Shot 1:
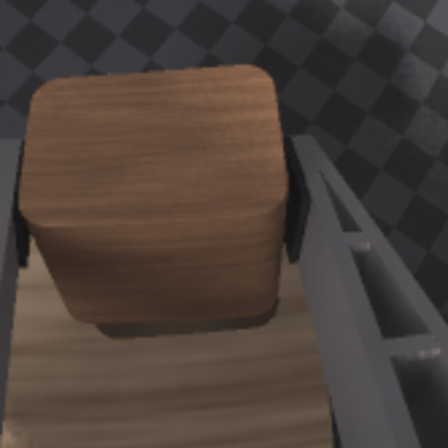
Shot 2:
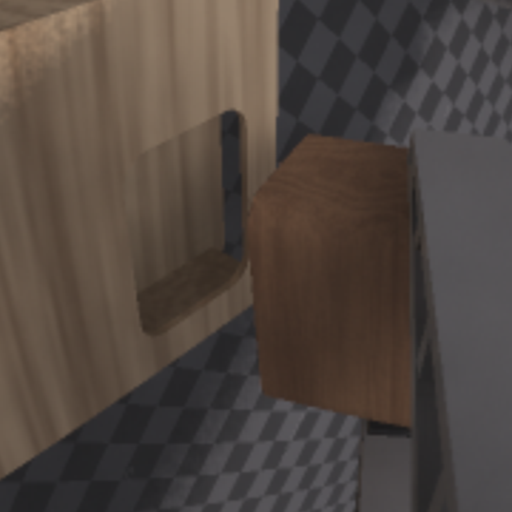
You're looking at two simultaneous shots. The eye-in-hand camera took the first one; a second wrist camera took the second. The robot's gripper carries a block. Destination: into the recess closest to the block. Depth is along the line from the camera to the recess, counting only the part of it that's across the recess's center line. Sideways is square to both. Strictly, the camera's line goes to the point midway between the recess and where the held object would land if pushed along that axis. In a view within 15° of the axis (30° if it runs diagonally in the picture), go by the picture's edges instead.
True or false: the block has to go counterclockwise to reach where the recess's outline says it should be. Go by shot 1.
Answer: True.

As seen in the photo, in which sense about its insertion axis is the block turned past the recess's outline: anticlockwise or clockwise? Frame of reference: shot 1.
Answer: clockwise

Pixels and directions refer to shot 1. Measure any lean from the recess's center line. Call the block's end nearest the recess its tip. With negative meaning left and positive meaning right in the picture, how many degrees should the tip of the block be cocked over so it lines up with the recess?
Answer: -5°

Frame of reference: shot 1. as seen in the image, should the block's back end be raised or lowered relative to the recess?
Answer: it should be lowered.

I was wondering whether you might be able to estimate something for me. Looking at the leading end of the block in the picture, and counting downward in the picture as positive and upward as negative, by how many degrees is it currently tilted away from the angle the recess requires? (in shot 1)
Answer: +18°

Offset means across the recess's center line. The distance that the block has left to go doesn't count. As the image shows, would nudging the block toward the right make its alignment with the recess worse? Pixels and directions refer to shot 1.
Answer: No
